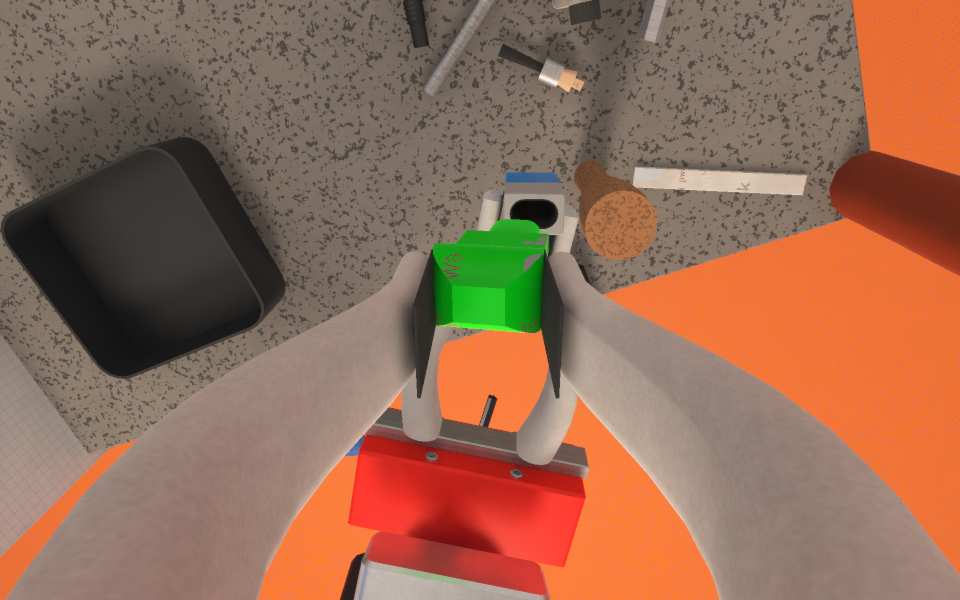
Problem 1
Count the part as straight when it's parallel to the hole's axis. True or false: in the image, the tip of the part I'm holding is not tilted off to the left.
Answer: True

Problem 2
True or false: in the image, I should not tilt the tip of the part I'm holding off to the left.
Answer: False

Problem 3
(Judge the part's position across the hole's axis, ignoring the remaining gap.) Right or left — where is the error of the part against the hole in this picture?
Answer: Left

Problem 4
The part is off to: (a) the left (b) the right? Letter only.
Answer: a

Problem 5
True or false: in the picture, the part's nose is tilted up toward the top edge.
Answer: True

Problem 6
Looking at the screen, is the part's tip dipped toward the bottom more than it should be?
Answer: No
